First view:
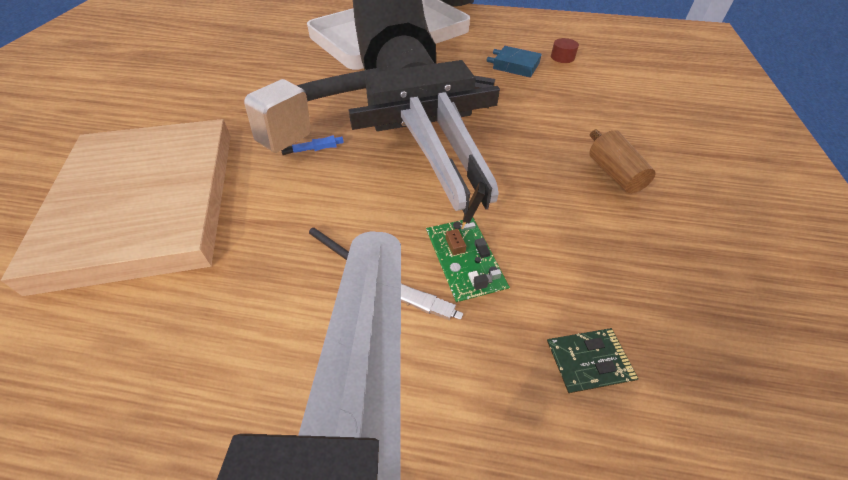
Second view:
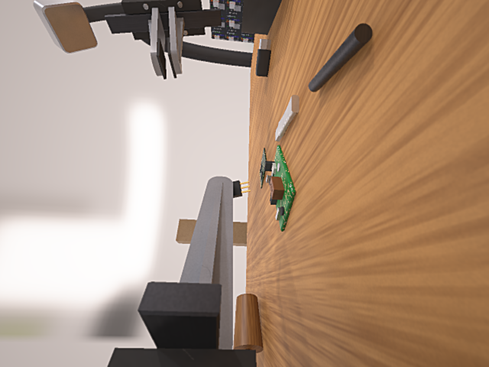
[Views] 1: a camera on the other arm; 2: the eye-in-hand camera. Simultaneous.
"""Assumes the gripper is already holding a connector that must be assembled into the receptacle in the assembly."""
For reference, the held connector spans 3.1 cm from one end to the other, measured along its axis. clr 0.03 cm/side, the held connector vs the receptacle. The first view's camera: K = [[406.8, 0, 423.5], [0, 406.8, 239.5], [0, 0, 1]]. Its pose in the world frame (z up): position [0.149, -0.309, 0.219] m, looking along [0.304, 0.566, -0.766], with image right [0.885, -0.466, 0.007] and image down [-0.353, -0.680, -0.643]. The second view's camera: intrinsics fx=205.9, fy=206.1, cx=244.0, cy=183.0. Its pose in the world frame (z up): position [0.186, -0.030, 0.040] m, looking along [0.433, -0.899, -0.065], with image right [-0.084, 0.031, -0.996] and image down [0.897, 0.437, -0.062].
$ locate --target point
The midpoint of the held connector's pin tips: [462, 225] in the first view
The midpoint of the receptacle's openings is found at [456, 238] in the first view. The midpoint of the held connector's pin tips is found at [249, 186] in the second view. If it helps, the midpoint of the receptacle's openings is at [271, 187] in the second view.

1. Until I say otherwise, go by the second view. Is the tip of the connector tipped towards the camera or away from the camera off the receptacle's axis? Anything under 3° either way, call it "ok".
Towards

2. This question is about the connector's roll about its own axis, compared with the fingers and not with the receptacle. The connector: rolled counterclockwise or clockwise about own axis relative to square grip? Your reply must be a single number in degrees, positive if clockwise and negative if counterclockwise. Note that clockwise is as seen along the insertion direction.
+29.8

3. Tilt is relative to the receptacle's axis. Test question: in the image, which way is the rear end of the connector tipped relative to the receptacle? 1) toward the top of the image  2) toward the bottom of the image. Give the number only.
2

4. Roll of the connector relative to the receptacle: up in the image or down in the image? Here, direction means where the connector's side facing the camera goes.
Down

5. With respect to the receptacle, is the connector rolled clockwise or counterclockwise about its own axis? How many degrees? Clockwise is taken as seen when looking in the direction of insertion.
Clockwise, 30.0°

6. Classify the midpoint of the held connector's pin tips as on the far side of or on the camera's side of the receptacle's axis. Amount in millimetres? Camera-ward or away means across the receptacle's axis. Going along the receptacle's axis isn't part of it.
Far side, 3.9 mm

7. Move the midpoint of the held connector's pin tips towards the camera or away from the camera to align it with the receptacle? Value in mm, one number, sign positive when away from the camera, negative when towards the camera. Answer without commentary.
-3.9
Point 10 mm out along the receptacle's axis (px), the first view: [457, 228]
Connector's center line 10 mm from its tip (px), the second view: [236, 189]
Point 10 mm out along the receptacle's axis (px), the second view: [257, 186]
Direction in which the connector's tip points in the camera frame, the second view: [0.97, -0.21, -0.12]
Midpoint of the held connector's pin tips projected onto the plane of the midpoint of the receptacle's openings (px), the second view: [270, 187]
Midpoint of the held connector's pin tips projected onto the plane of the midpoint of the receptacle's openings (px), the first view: [460, 240]

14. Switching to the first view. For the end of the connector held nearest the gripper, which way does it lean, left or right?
right

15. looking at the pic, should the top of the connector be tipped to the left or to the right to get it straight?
left
